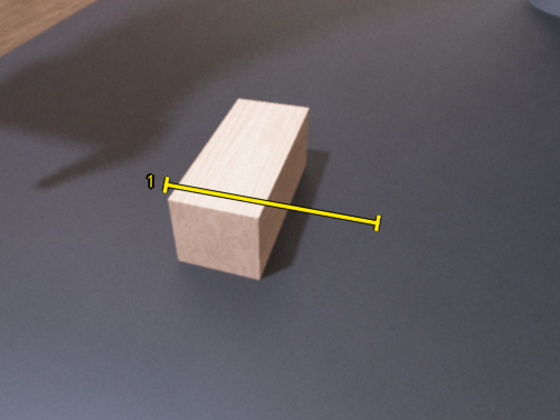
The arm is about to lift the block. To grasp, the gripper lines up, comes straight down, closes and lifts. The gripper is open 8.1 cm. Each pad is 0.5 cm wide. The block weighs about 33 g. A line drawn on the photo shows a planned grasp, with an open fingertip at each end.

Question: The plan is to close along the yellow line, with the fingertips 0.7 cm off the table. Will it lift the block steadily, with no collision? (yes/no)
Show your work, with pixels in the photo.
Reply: Open fingertips: (166, 184) and (377, 223)
Way in: clear.
The fingers overlap it by 2.0 cm from their tips.
Width at the pads: 2.9 cm
Once gripped, the pads press on it head-on.
Weight: about 33 g
Center of mass: (247, 179), 0.4 cm horizontally from the middle of where it's gripped
The pads can hold that.
Answer: yes
